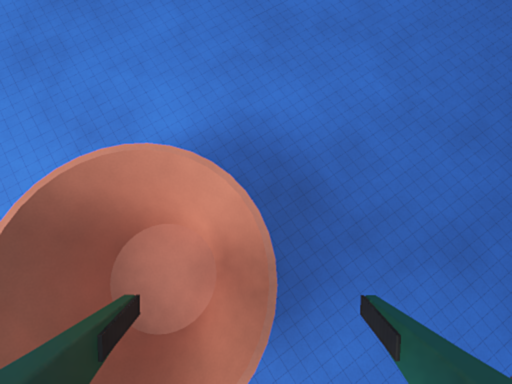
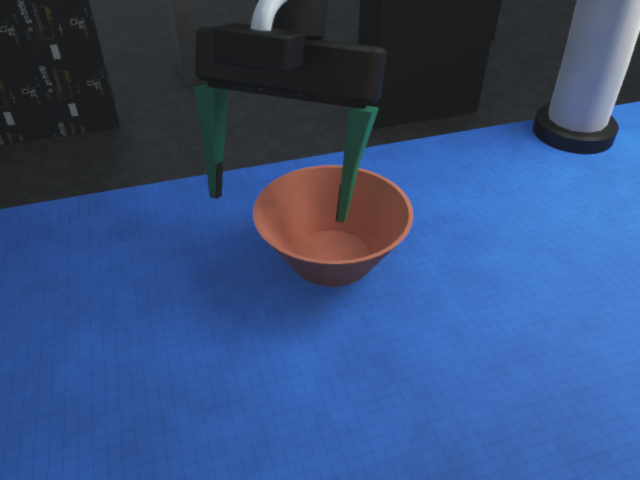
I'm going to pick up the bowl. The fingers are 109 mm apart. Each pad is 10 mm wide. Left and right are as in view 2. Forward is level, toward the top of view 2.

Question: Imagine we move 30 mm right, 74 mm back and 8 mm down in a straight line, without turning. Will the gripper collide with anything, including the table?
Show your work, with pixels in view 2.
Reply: Path of the gripper's tip: [276, 208] to [309, 273]
Height above the table: 34 mm to 26 mm
After 49 mm, a finger hits the bowl at [368, 261].
Answer: Yes.
